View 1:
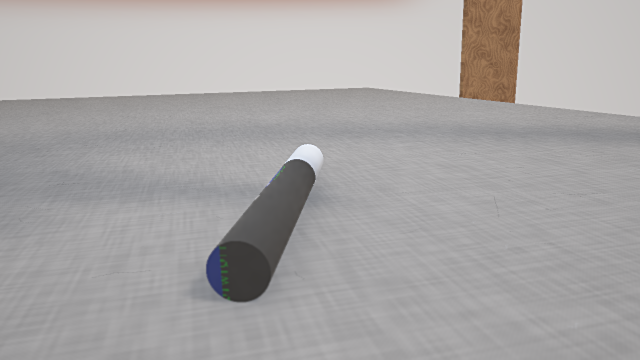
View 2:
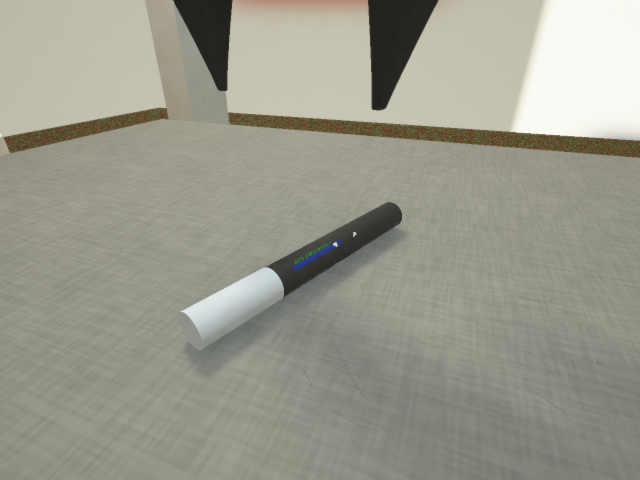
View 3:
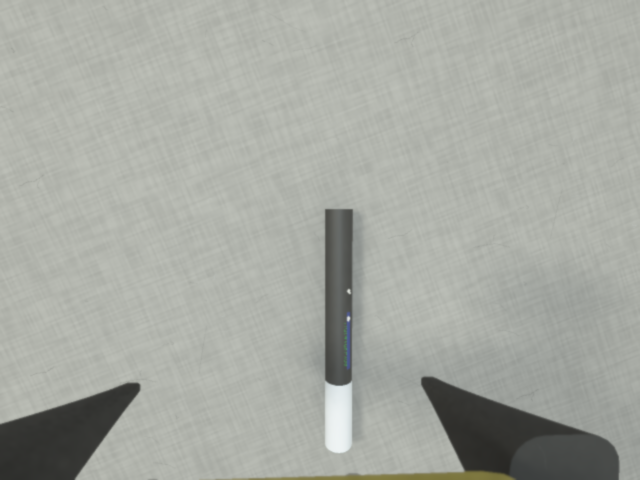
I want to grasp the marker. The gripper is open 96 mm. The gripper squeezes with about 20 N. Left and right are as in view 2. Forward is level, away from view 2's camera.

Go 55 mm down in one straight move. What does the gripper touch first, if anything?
Nothing
